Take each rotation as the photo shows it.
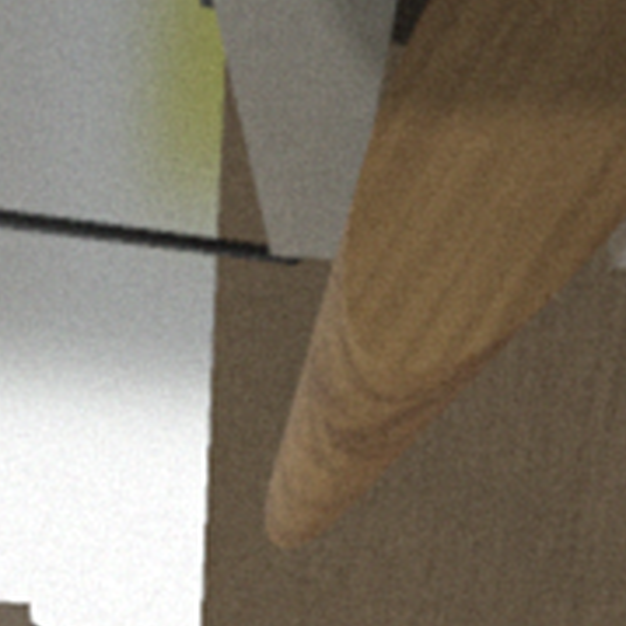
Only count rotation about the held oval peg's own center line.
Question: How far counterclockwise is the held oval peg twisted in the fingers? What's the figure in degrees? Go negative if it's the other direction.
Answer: -31
